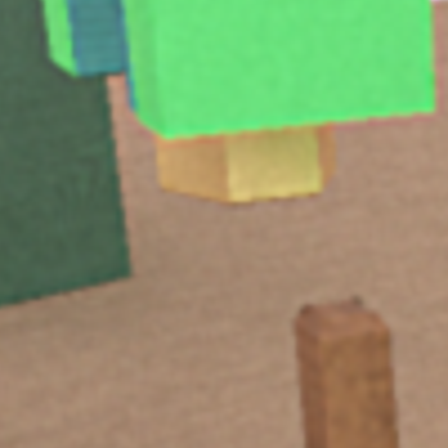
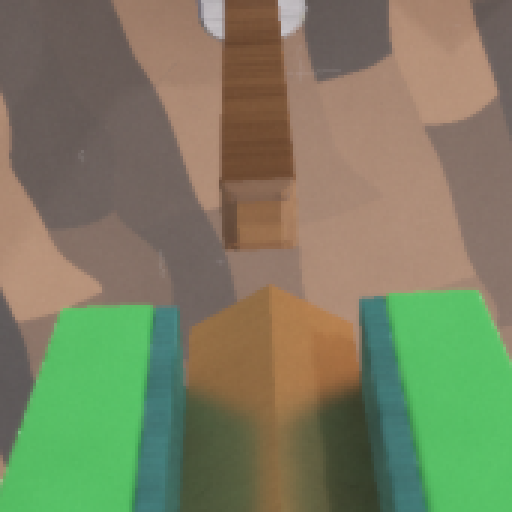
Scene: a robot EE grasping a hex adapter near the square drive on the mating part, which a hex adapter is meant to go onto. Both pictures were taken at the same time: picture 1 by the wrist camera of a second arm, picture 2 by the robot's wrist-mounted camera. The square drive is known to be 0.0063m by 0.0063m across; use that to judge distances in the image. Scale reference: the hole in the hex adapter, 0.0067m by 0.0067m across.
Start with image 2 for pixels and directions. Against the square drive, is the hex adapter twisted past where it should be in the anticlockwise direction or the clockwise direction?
anticlockwise
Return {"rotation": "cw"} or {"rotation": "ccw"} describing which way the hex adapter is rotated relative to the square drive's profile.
{"rotation": "ccw"}
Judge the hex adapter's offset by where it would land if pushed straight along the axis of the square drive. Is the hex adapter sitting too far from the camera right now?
Yes
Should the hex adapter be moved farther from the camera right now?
No
